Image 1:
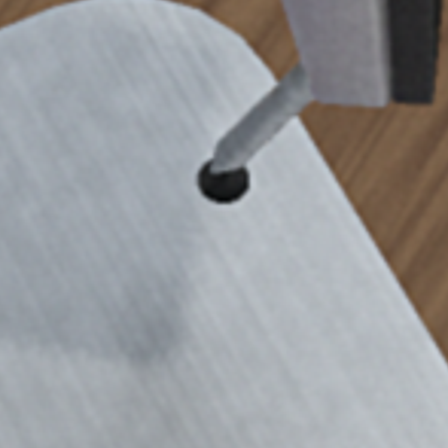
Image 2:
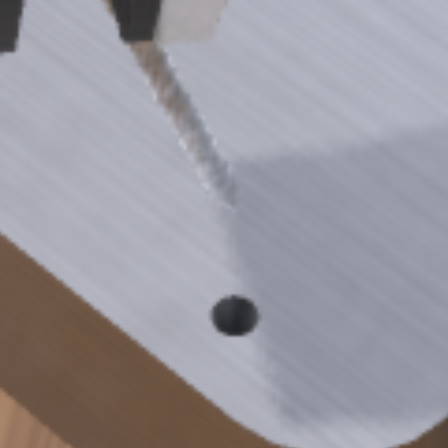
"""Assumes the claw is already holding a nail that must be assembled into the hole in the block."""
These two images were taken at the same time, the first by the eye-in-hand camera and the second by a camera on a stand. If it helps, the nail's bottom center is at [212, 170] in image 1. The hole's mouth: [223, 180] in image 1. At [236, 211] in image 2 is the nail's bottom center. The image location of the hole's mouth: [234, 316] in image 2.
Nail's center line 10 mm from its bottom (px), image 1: [269, 115]
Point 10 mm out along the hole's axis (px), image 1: [232, 113]
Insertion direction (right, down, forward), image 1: [-0.17, 0.52, 0.84]
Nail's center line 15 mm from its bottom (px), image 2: [177, 105]
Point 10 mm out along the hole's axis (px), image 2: [238, 245]
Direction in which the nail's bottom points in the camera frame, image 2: [0.35, 0.60, 0.72]
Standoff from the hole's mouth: 8.8 mm
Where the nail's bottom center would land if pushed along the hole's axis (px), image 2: [232, 274]
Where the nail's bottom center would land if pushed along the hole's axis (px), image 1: [205, 227]
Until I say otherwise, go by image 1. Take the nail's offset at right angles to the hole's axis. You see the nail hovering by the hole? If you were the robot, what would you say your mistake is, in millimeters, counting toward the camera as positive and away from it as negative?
+3.8 mm
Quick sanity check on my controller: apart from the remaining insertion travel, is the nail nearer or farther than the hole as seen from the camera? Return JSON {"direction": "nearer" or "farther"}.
{"direction": "nearer"}
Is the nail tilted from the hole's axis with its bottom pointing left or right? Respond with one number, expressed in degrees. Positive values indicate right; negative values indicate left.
-18
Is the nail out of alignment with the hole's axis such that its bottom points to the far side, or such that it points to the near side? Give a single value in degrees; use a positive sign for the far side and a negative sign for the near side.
3
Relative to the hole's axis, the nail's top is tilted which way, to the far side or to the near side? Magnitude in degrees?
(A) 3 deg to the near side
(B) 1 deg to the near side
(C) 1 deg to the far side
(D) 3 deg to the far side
A
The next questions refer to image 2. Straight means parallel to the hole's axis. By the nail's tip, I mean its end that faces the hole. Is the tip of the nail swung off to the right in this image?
Yes.
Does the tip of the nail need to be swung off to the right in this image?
No.
